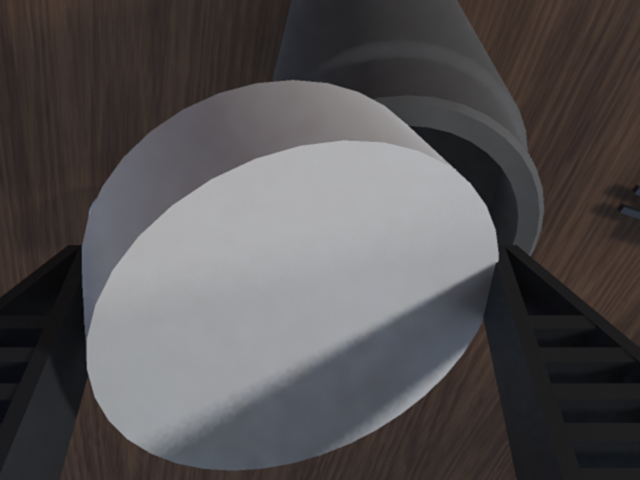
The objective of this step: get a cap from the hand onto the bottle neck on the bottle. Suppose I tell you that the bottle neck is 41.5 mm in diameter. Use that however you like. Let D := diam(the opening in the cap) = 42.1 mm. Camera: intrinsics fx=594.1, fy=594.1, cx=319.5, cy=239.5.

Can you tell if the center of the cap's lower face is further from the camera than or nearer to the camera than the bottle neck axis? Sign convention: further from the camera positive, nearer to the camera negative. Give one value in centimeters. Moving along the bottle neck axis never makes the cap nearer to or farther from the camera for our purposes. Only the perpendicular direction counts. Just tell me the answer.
-0.29

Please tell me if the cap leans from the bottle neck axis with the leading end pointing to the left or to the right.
left

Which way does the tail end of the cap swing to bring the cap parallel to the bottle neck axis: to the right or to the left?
left
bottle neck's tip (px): (397, 233)
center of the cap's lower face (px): (274, 253)
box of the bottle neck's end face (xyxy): [261, 104, 538, 330]
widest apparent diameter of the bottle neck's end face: 280 px
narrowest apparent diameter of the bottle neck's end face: 223 px
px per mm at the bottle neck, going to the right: 6.9
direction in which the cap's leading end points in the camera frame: [-0.34, -0.56, 0.76]
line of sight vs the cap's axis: 40.0 degrees
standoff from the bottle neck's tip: 0.85 cm
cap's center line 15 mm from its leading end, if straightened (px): (262, 337)
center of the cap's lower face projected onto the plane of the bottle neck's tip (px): (279, 216)
